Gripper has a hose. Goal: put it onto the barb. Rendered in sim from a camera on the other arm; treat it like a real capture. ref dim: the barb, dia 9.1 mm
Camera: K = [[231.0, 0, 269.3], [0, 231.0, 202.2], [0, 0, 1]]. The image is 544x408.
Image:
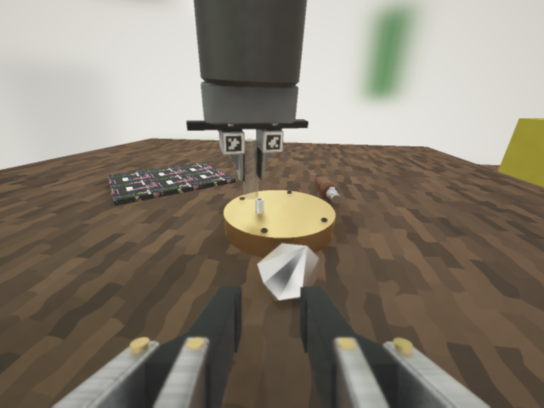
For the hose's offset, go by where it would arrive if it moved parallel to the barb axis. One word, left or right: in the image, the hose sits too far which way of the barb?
left
